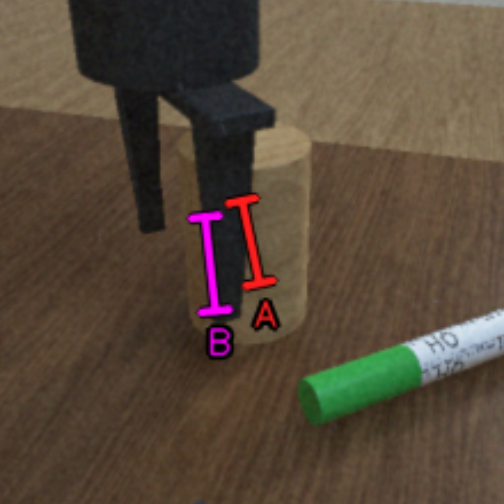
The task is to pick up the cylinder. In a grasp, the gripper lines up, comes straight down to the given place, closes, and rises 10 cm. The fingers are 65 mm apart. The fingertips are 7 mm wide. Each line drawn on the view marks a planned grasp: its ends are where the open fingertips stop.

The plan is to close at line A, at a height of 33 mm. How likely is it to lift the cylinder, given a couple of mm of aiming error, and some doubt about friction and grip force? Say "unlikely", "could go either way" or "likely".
likely
